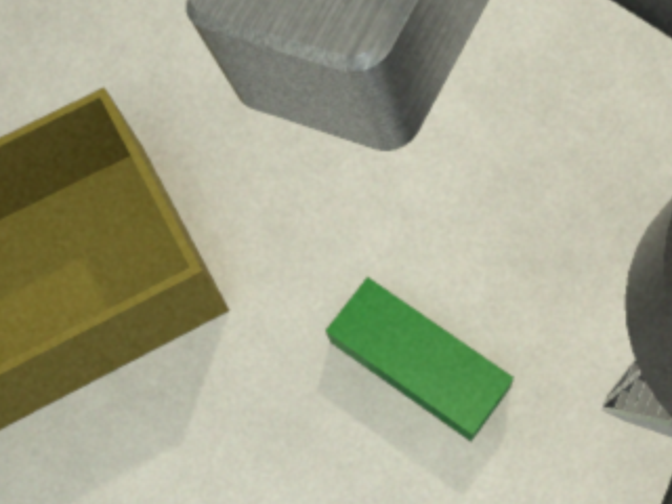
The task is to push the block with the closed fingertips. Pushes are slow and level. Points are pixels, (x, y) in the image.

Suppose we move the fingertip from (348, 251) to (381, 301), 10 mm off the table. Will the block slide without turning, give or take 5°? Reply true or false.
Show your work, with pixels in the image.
In the image, it goes mostly down.
The center of mass is at (419, 359).
The push's line passes through the center of mass.
Pushing down, through the center of mass, slides it with almost no turn.
Answer: true
